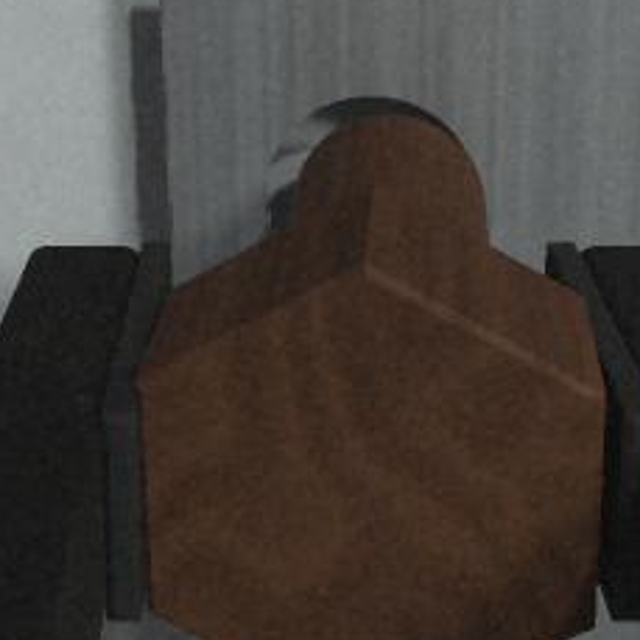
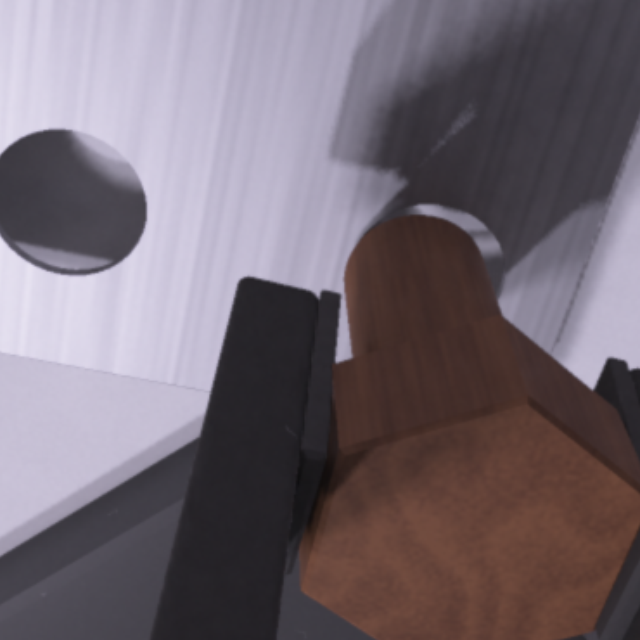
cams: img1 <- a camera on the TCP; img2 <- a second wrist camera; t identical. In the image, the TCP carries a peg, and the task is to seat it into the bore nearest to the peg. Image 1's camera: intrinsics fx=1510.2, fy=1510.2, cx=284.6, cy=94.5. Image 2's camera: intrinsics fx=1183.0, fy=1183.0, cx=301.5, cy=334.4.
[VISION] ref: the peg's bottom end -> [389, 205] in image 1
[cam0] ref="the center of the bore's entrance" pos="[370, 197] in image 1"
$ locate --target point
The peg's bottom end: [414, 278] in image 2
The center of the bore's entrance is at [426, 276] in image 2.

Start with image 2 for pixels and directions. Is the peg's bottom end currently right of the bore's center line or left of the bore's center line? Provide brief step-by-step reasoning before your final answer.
Leading end at [414, 278], bore at [426, 276]
Gap along the axis ≈ 1.6 mm
Pushed straight in, it lands at [413, 272]
Its miss has a component of 12.1 px left
Scale that way ≈ 8.37 px/mm
Offset = 12.1 / 8.37 = 1.4 mm
So: Left

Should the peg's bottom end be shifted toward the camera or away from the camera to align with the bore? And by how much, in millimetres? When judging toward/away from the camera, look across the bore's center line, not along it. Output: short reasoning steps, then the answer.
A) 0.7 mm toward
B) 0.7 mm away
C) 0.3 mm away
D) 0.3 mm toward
Image 2: leading end at [414, 278], bore at [426, 276]
Image 1: leading end at [389, 205], bore at [370, 197]
Let g be the gap along the axis, d the offset away from image 2's camera, and s the offset to the right in image 2
s ≈ -1.4 mm
In image 2 it looks 0.1 mm out along the axis: 0.48 g + 0.88 d + 0.01 s = 0.1
In image 1 it looks 0.7 mm out along the axis: 0.35 g - 0.88 d + 0.31 s = 0.7
Solving: g = 1.5 mm, d = -0.7 mm
So: B

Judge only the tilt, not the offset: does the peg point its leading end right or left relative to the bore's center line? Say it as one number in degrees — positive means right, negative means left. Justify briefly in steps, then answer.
Leading end at [414, 278]
30 mm back along its center line: [447, 424]
If it were straight, that would be at [431, 425]
The difference has a component of 16.0 px right
At about 10.36 px/mm, that's 16.0 / 10.36 = 1.5 mm
Its back end leans asin(1.5 / 30) = 3° that way, so its leading end points left
So: -3
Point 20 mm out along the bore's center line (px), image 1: [373, 289]
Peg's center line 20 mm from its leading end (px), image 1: [382, 303]
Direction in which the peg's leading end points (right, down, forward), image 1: [0.09, -0.30, 0.95]
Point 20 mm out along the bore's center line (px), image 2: [438, 365]
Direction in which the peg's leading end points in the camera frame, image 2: [-0.02, -0.51, 0.86]
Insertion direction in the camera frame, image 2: [0.03, -0.51, 0.86]
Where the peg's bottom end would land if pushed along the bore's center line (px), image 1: [388, 199]

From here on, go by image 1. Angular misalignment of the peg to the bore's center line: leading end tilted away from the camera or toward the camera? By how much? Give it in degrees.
1° toward
